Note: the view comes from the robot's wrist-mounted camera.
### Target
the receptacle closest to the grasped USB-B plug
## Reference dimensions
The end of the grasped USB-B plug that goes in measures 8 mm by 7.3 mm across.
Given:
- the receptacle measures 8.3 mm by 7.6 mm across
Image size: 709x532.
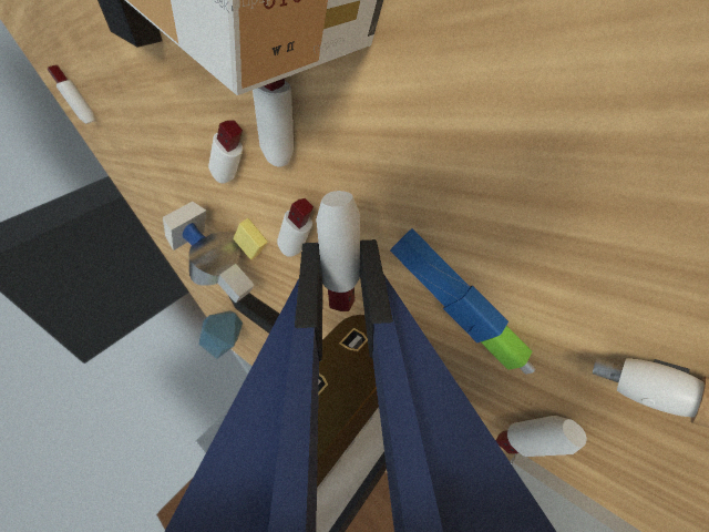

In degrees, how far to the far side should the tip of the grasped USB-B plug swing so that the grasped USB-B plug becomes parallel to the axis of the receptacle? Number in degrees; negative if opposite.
0
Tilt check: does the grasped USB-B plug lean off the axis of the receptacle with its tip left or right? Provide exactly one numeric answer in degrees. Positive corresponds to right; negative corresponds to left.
-8
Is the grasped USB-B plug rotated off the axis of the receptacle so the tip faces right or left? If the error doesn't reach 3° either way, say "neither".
Left
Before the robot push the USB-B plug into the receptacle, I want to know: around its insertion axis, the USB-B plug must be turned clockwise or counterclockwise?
Clockwise
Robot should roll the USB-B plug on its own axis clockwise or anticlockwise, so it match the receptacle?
clockwise
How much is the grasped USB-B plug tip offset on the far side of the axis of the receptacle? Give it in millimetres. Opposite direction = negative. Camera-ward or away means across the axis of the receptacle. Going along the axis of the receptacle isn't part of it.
-0.8
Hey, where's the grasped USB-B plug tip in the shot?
(342,304)
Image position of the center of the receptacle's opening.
(354,340)
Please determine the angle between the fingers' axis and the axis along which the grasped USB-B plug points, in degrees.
90
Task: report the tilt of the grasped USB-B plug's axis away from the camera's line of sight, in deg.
45
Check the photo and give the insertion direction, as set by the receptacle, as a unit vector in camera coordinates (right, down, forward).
[0.14, 0.74, 0.66]
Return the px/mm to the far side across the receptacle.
1.9
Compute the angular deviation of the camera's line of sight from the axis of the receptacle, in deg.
38
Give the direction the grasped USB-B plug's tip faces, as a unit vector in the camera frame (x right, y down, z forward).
[0.01, 0.77, 0.64]
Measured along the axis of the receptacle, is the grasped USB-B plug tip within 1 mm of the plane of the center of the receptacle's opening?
No
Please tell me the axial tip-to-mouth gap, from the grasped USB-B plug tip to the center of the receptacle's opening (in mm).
23.7
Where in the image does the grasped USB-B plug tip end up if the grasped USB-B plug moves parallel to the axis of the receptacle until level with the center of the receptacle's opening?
(352,342)
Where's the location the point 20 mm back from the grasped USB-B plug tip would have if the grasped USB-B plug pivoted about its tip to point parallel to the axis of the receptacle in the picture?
(332,263)
